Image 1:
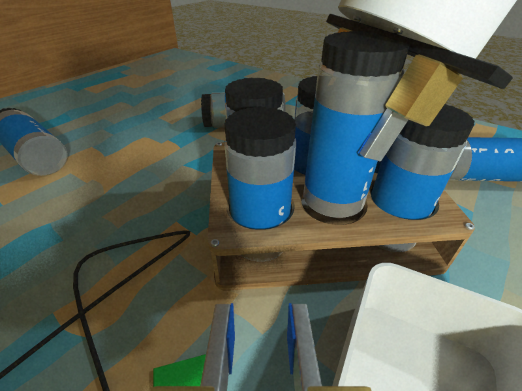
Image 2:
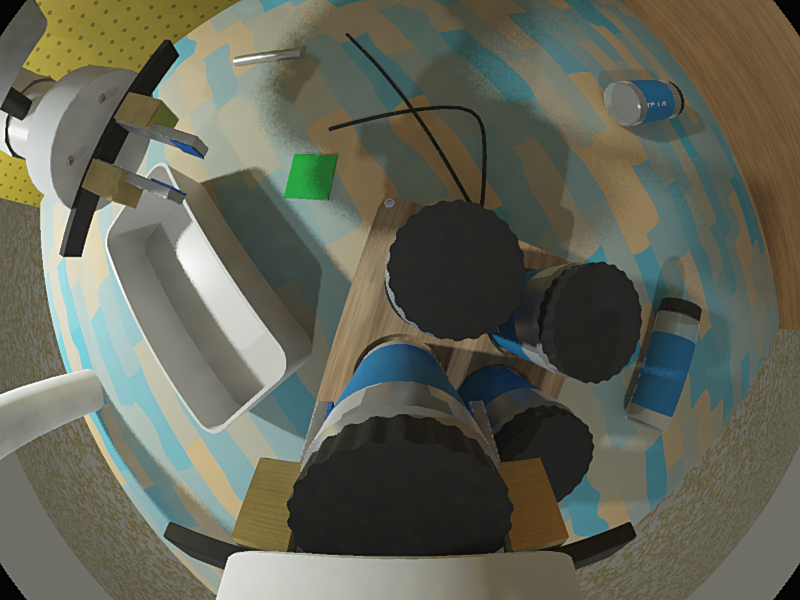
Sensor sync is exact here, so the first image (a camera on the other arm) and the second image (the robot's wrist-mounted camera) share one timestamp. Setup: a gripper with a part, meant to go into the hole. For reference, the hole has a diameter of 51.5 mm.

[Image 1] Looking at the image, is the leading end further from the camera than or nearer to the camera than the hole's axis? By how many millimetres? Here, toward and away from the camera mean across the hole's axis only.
Nearer, 0.4 mm

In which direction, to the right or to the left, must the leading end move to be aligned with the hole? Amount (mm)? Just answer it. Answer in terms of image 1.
0.0 mm

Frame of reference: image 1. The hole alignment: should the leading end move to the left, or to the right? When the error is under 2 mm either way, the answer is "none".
none

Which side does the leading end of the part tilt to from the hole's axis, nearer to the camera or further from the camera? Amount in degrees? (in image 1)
0.0°
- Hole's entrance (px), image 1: (332, 200)
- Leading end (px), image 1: (333, 198)
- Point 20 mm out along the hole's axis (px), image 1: (336, 181)
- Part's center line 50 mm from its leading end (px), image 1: (344, 145)
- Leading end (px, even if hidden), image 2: (399, 382)
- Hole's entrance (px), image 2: (400, 381)
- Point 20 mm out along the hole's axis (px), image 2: (400, 391)
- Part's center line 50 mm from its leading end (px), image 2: (399, 415)
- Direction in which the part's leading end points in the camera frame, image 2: [0.00, 0.00, 1.00]
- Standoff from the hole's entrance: 2.9 mm
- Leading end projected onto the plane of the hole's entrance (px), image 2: (399, 380)
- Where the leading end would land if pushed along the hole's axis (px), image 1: (332, 200)
